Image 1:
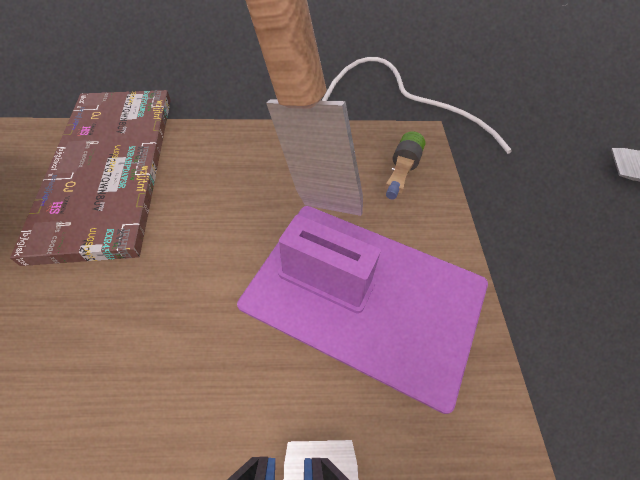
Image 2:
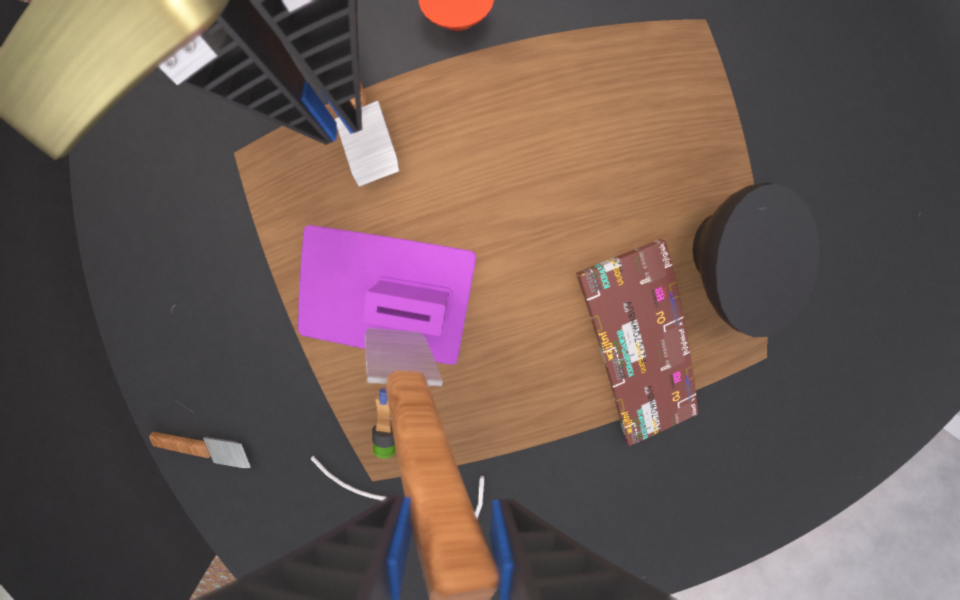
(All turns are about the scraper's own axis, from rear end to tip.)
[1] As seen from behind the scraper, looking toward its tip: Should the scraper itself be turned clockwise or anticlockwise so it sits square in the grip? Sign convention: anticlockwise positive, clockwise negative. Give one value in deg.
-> 9
